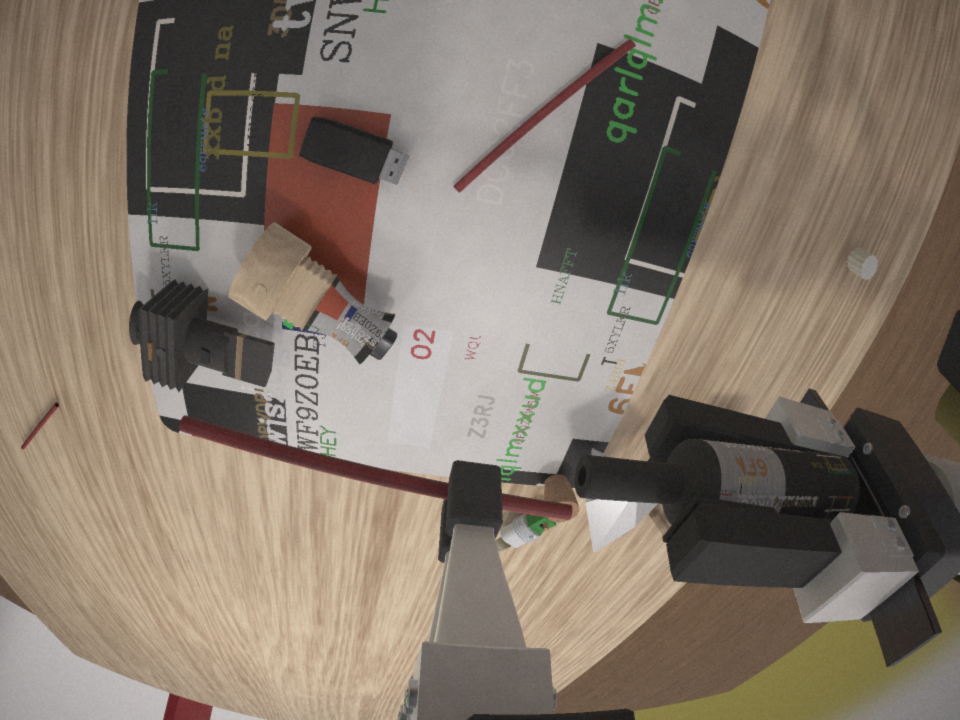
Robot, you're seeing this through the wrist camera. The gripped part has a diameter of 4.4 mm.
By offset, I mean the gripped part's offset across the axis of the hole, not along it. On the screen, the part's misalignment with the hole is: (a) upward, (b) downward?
(b) downward
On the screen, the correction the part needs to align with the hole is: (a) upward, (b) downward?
(a) upward
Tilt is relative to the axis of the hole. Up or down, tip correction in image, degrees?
Up 3.7°
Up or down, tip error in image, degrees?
Down 3.7°
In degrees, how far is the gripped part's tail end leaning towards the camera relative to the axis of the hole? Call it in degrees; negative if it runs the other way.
5.1
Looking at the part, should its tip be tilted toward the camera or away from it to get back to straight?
toward
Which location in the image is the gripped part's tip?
(569, 512)
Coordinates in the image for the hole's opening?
(582, 476)
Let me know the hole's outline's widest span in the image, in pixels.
21 px
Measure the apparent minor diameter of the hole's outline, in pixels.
8 px
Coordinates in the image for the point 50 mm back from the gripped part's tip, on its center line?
(387, 478)
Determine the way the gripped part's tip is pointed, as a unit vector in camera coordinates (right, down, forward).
[0.95, 0.24, 0.19]
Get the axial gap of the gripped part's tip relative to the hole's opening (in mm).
3.6 mm
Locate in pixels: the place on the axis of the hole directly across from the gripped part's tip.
(570, 474)
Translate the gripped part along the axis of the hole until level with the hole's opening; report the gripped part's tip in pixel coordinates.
(581, 513)
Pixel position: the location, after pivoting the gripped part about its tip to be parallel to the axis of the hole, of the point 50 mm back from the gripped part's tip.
(385, 490)
